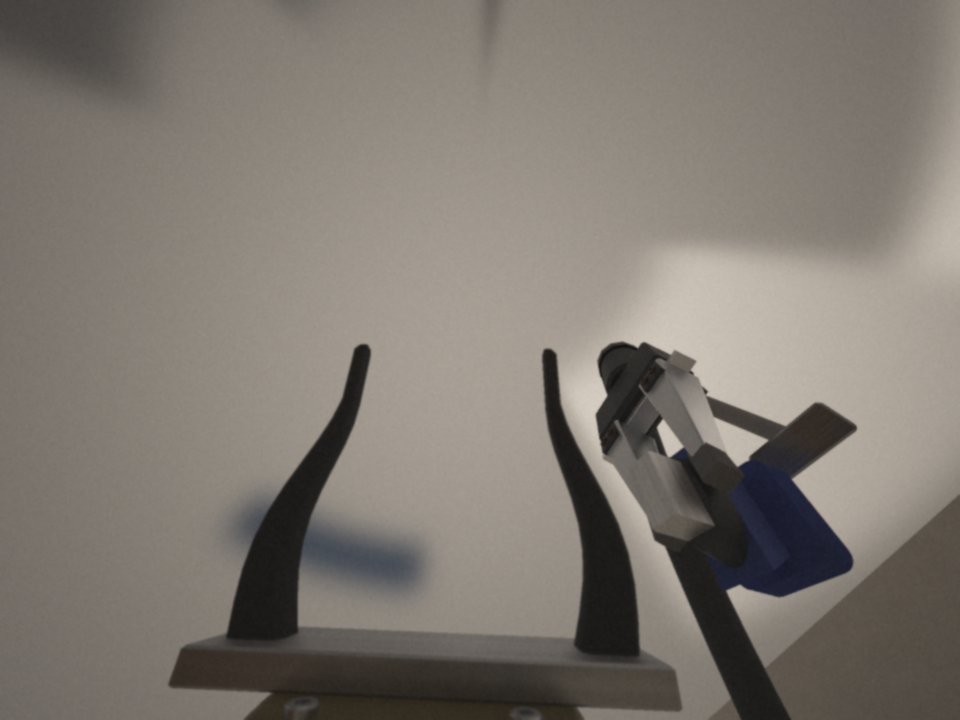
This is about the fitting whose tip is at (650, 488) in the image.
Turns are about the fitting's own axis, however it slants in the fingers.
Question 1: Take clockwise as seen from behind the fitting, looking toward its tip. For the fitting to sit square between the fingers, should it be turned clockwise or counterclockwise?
clockwise

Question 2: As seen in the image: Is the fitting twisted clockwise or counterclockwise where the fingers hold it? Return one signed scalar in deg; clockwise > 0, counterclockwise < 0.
15
